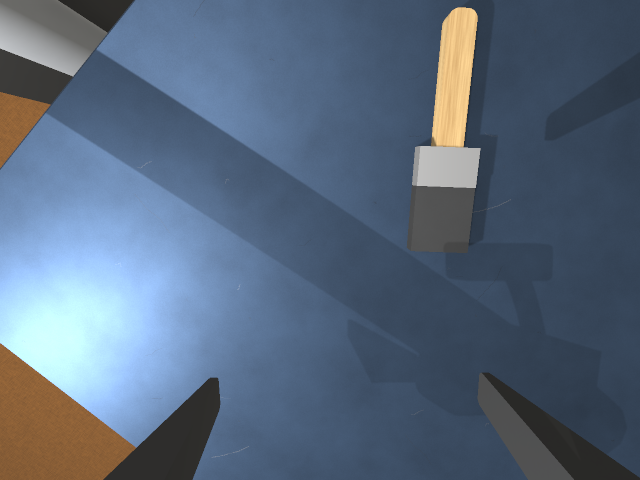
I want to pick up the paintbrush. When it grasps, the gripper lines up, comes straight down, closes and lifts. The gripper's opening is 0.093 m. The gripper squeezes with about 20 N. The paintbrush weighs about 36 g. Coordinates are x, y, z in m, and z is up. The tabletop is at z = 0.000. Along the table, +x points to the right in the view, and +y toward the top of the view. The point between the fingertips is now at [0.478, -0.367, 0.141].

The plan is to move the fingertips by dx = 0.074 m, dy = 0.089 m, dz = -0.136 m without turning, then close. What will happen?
It's held firmly, and lifts cleanly.

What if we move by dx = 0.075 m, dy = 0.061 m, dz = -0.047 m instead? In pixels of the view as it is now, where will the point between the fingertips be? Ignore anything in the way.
[506, 207]

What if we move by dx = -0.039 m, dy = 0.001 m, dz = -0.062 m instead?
[265, 317]
